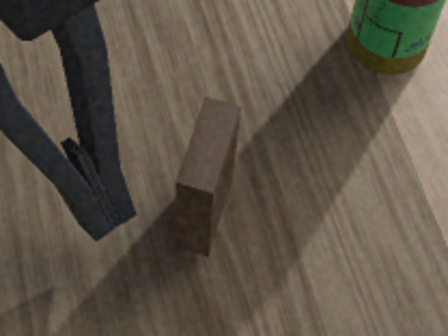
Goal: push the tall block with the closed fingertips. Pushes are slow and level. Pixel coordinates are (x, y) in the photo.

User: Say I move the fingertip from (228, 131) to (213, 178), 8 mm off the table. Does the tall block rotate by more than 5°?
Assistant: No
